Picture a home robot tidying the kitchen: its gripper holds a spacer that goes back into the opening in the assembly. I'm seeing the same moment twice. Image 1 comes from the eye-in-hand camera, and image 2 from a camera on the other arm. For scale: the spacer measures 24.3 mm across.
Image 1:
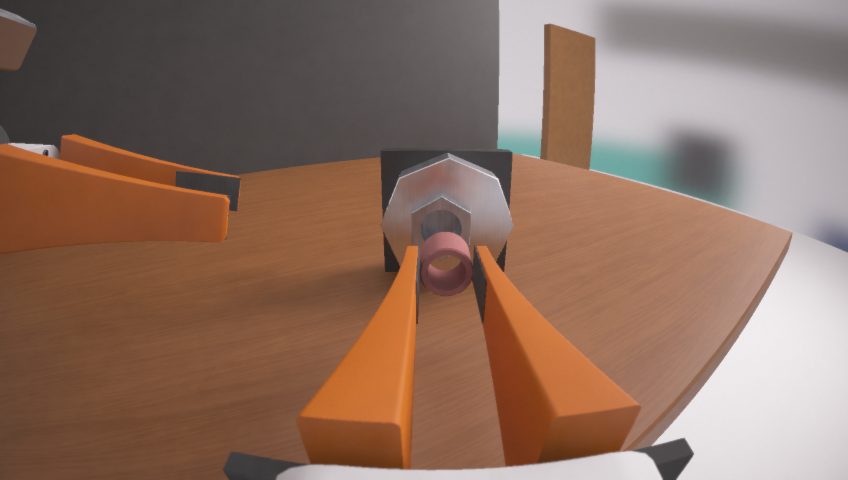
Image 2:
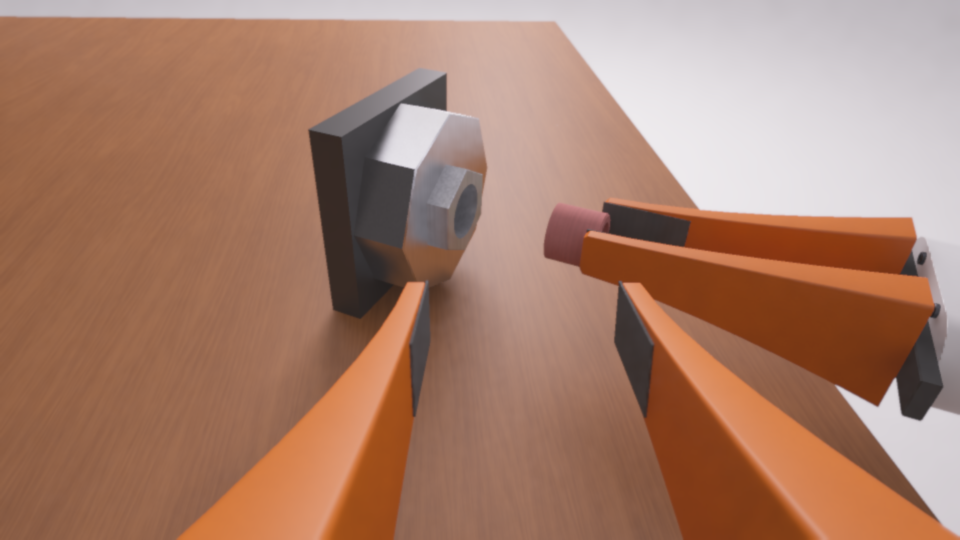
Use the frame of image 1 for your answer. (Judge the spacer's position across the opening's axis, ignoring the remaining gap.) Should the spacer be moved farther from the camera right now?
Yes
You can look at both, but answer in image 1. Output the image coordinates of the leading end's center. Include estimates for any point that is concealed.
(444, 254)
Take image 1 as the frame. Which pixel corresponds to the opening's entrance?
(441, 229)
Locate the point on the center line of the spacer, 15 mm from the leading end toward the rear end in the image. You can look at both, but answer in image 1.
(446, 267)
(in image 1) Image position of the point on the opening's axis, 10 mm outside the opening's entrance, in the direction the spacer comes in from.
(441, 235)
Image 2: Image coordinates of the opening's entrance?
(466, 211)
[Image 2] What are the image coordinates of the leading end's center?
(553, 230)
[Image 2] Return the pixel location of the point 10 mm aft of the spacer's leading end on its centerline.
(575, 236)
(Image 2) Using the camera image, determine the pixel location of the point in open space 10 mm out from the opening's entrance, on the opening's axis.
(486, 216)
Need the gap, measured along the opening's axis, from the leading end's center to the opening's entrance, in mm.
41
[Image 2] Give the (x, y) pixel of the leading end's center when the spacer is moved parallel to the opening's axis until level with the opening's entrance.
(466, 209)
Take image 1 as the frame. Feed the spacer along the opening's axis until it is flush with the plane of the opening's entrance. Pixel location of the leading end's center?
(442, 228)
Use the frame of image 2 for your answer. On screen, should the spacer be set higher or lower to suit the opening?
lower
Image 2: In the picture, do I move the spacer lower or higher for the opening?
Move it lower in the picture.
